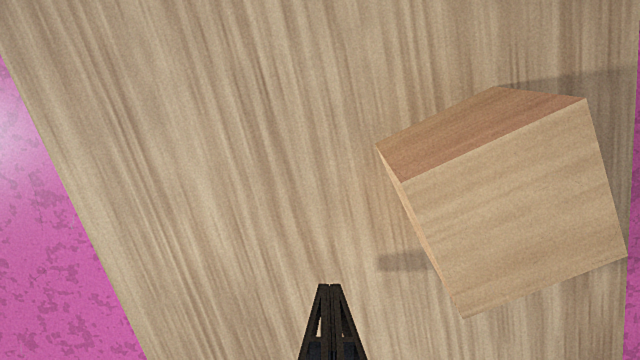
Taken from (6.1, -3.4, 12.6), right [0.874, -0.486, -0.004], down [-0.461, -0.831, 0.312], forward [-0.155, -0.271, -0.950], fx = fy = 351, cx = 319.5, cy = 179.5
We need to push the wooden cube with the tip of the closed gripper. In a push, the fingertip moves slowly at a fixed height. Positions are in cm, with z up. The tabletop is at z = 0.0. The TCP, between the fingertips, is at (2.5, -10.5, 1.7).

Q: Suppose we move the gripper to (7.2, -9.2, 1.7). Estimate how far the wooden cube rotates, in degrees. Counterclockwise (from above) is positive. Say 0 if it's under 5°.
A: 0
